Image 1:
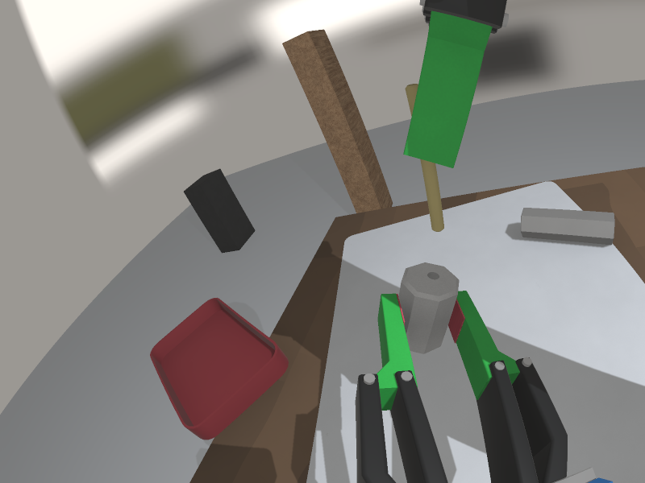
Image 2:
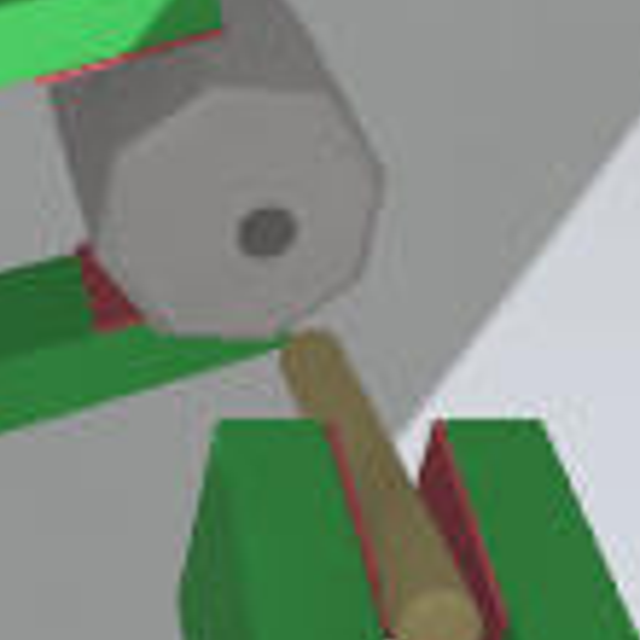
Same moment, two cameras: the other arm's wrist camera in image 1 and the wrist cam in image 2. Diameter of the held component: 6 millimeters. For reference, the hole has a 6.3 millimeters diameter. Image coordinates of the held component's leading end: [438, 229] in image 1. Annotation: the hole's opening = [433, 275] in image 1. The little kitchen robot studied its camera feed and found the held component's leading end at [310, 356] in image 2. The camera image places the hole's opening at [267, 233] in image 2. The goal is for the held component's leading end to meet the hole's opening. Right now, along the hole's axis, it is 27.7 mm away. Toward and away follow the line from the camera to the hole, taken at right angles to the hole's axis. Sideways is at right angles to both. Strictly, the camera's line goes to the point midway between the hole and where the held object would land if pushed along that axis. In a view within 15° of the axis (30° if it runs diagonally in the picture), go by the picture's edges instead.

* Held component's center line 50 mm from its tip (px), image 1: [420, 124]
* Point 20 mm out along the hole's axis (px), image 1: [440, 242]
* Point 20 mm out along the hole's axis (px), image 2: [309, 334]
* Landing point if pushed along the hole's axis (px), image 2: [250, 212]
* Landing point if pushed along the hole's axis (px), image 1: [428, 277]
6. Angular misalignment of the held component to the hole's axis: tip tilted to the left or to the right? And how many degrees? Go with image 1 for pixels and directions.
Right, 14.7 degrees
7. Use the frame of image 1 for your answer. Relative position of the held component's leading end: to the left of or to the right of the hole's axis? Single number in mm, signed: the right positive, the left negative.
-2
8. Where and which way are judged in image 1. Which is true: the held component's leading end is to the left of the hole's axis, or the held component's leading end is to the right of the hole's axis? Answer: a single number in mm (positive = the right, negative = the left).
-2
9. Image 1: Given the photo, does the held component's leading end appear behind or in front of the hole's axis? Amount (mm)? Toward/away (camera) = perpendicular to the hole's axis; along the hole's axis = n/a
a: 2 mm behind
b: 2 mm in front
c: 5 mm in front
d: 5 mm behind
b
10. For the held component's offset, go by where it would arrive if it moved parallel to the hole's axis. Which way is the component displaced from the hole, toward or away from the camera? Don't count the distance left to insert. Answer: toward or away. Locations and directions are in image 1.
toward
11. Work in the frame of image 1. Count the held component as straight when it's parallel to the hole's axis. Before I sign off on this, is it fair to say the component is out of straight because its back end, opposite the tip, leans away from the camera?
No
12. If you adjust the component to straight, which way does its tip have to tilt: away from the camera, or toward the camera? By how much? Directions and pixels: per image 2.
Toward the camera, 16.7 degrees
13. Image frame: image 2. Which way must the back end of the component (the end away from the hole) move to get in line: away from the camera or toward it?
Away from the camera
